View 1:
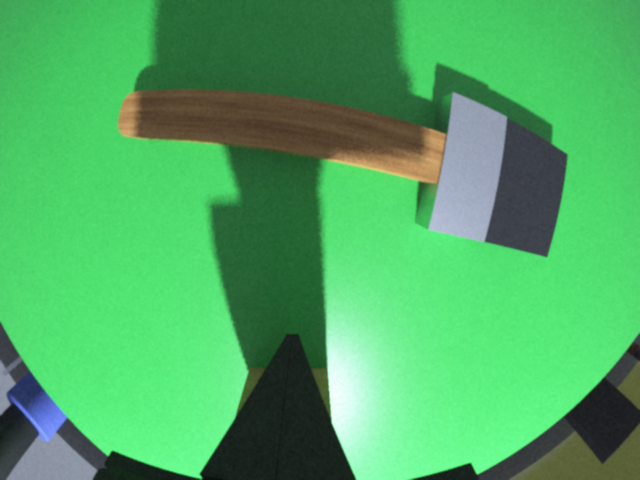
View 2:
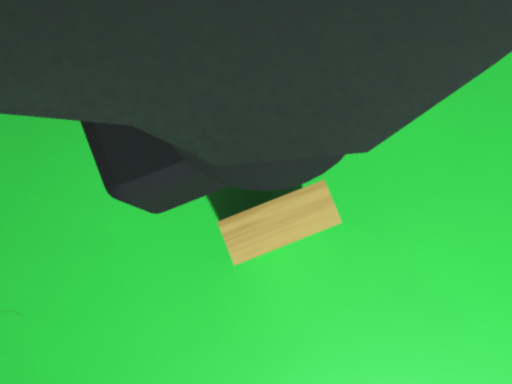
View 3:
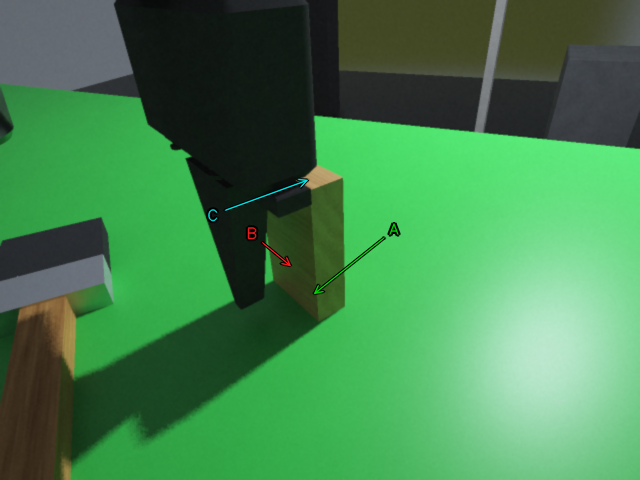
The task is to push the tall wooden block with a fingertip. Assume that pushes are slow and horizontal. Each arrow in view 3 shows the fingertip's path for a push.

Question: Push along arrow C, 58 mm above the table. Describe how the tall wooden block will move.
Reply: It starts to tip over.
